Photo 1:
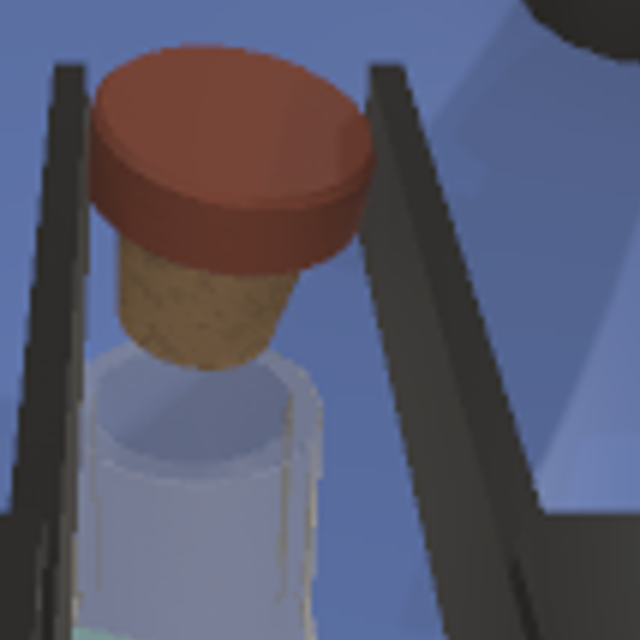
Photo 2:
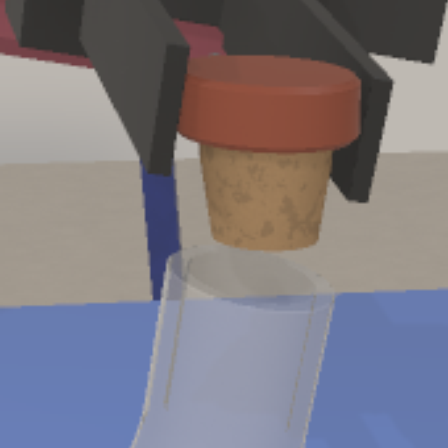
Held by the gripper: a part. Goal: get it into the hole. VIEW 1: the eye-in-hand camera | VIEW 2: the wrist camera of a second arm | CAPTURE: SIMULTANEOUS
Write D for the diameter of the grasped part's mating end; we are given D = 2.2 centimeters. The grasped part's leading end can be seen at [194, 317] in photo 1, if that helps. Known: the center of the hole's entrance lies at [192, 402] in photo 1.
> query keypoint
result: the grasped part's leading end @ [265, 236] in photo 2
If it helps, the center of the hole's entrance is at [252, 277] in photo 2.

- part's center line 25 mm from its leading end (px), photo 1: [233, 135]
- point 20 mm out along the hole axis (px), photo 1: [195, 251]
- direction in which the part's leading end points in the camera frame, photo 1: [-0.14, 0.82, 0.55]
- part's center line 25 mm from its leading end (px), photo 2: [266, 86]
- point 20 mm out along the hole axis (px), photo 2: [272, 166]
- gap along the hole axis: 8.9 mm
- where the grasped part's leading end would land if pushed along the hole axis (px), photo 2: [256, 285]
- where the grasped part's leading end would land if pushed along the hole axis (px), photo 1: [193, 382]

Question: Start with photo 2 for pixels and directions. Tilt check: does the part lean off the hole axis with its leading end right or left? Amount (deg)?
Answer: right, 10 degrees

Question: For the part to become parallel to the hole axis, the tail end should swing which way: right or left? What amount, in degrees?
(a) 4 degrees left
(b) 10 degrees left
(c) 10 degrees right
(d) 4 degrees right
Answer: c

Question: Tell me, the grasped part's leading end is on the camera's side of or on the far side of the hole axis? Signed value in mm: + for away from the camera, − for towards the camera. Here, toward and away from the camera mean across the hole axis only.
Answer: -3.8

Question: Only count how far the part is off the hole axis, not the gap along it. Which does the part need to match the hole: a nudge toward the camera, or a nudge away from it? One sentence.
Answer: It needs a nudge away from the camera.

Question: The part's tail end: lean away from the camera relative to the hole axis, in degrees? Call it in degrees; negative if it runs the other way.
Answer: 3

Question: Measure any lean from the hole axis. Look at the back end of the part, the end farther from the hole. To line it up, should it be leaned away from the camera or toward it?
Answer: Toward it

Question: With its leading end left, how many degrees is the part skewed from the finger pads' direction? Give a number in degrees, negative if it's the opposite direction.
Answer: -8

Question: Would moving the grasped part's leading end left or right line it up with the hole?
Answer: left

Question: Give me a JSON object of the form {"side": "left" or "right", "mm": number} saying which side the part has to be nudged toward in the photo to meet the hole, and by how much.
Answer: {"side": "left", "mm": 0.9}

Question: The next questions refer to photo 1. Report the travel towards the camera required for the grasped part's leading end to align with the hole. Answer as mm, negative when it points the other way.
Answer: 3.9

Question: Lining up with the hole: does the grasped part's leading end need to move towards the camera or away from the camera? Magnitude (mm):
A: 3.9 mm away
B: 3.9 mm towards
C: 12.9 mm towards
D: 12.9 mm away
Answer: B
